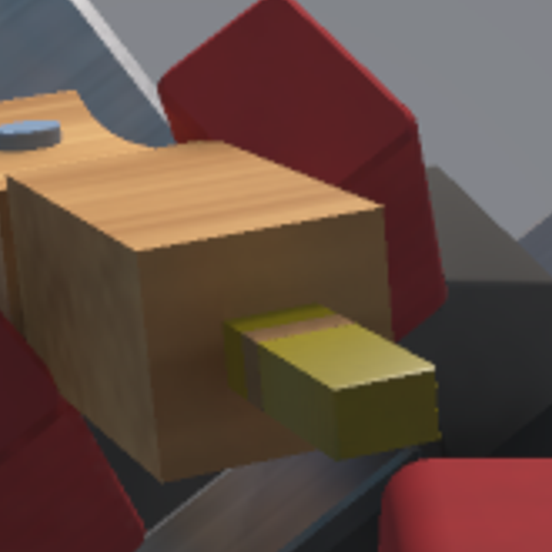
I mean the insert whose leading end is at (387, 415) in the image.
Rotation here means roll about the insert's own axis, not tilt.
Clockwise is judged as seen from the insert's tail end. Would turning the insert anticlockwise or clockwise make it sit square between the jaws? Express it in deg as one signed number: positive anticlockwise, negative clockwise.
-28
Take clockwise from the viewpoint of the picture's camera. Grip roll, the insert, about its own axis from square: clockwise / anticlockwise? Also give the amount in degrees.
28° clockwise
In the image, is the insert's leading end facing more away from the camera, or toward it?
toward
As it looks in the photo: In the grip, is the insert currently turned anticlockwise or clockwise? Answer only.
clockwise
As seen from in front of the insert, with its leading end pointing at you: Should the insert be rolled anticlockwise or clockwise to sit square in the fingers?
anticlockwise
